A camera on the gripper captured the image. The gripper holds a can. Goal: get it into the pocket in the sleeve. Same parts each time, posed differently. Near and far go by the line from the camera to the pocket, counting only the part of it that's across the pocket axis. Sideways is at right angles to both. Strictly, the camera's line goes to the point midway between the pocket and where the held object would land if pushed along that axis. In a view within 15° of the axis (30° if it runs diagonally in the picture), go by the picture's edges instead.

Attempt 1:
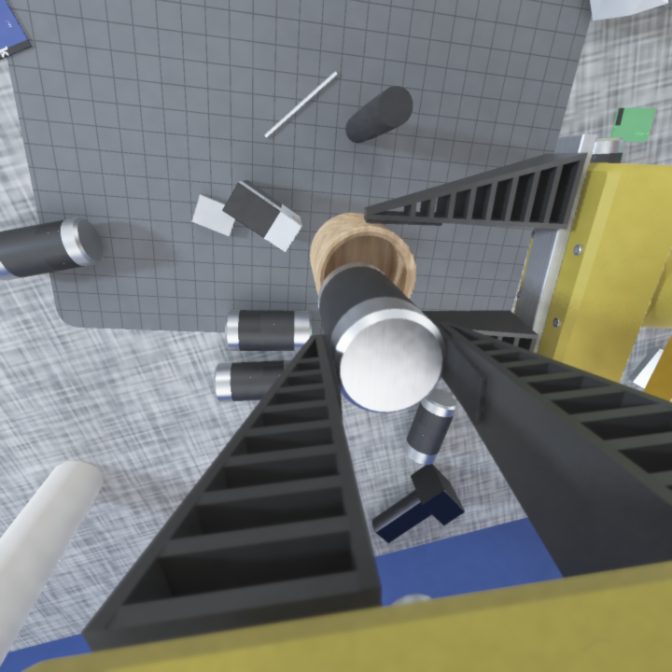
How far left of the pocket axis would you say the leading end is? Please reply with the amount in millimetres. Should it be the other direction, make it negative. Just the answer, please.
+8.9

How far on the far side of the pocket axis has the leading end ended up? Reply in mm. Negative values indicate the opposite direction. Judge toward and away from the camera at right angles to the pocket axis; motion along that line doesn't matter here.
+4.2

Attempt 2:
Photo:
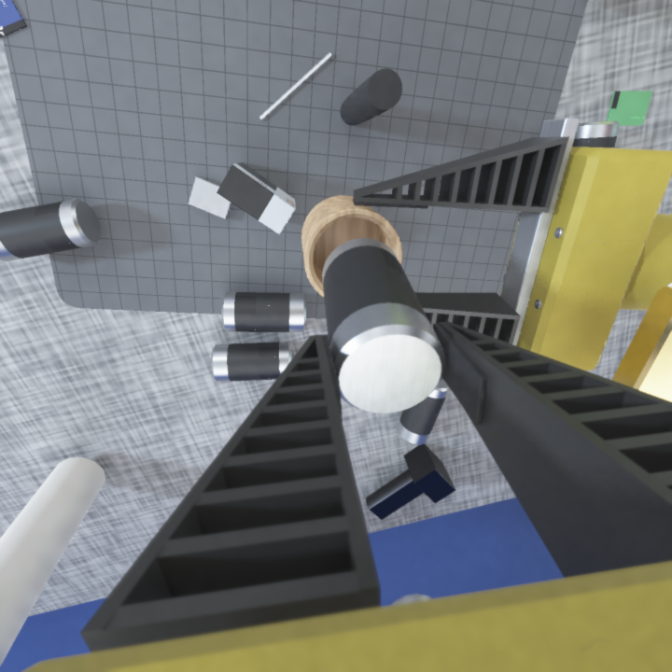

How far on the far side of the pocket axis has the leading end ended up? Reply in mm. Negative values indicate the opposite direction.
+2.1

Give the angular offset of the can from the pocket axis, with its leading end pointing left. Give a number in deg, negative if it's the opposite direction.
-5

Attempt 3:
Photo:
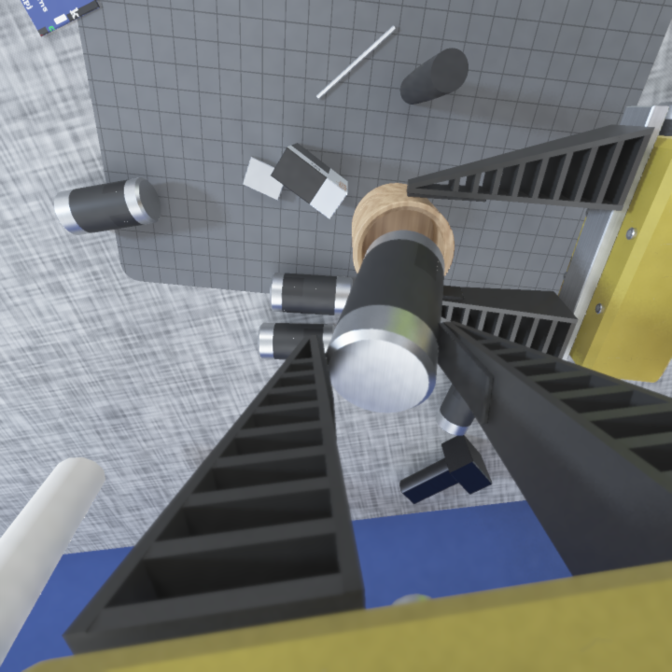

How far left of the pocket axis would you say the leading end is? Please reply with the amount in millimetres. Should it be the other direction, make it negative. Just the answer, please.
+1.7

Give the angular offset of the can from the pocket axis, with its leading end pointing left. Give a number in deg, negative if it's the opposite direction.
-16

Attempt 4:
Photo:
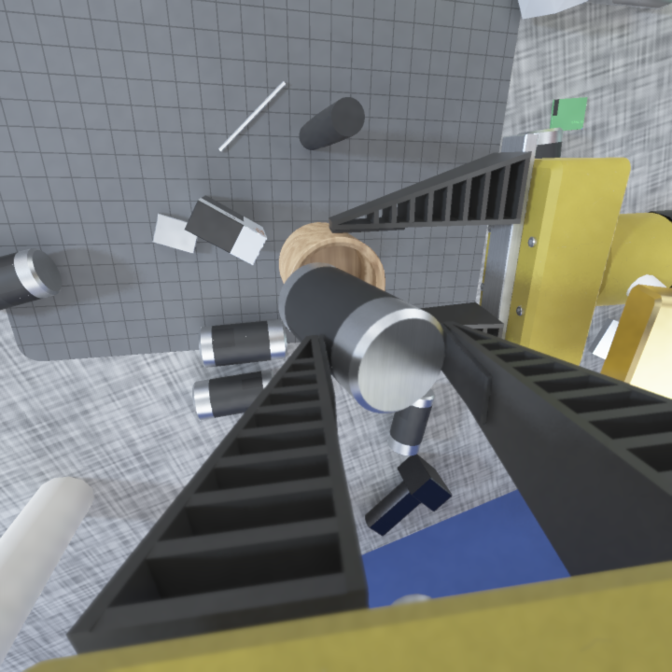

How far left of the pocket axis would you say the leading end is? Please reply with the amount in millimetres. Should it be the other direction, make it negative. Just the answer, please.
+13.1

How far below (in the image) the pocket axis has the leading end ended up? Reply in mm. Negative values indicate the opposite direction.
+1.8

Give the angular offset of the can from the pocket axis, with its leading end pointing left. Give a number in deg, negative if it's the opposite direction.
+12

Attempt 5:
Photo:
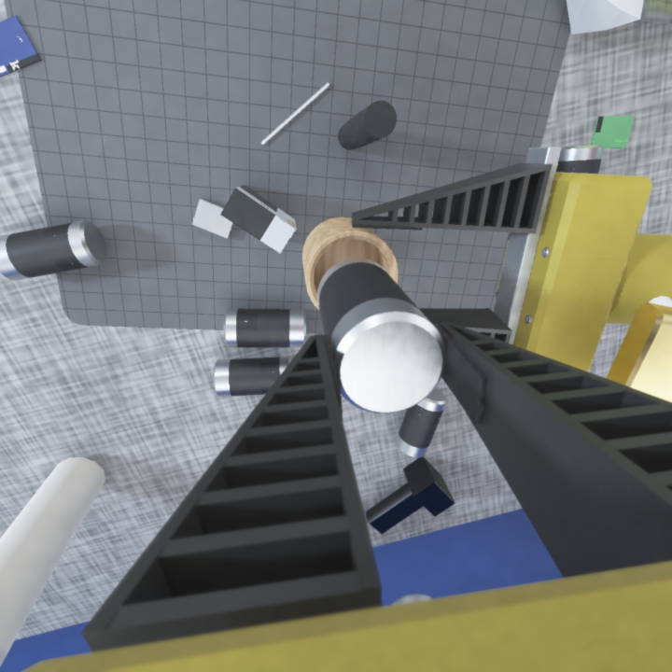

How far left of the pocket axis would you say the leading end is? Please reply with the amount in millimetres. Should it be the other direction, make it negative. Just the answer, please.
+2.4

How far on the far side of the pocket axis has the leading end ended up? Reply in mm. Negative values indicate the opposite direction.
+0.3

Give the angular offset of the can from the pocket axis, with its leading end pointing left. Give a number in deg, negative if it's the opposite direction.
0

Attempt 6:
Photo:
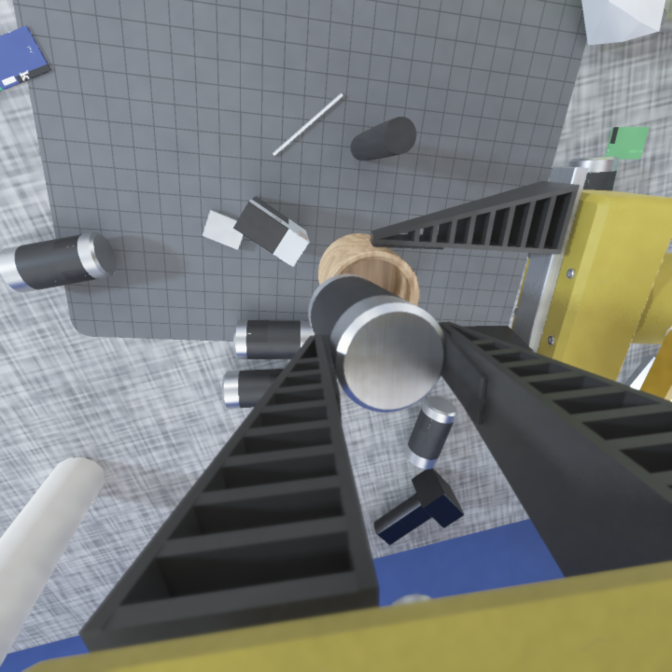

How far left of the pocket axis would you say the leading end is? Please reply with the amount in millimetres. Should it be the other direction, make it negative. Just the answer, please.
+14.2

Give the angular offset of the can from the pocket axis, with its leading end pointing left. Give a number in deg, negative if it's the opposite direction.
+7

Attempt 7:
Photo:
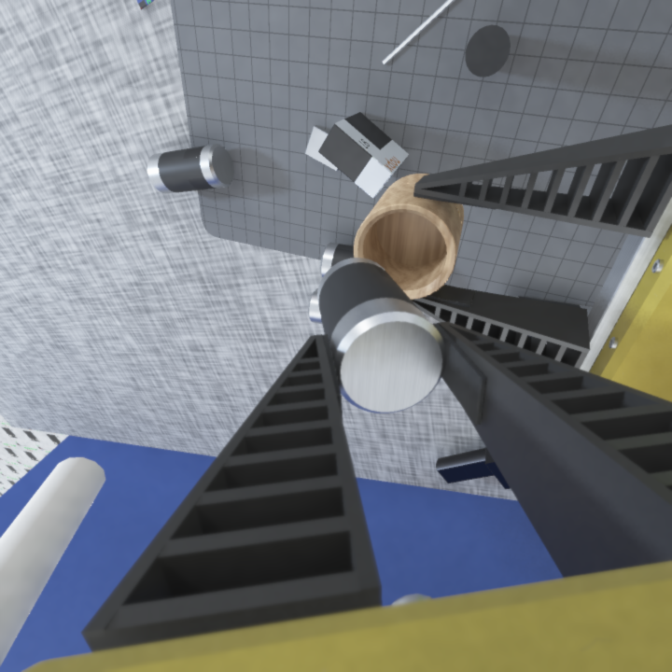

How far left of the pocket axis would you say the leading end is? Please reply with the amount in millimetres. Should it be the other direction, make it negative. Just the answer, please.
+11.4

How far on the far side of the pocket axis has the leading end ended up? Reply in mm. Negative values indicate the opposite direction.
+18.2

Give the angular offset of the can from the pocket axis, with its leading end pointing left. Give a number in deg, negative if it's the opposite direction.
+18
